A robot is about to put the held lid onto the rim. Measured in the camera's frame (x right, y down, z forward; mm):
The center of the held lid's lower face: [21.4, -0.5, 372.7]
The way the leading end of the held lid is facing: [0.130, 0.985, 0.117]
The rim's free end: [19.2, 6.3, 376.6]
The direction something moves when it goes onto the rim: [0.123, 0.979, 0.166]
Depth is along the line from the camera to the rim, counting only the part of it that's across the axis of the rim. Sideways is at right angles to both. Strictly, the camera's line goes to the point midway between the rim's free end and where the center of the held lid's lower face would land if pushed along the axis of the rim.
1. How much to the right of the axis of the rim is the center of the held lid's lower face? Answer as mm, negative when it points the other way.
3.2
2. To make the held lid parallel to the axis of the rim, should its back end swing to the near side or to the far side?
Near side
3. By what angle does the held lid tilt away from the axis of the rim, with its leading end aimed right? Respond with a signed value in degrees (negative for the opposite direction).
1
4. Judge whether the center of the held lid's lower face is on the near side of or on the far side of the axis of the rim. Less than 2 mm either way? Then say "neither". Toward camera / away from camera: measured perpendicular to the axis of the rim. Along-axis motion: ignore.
Near side
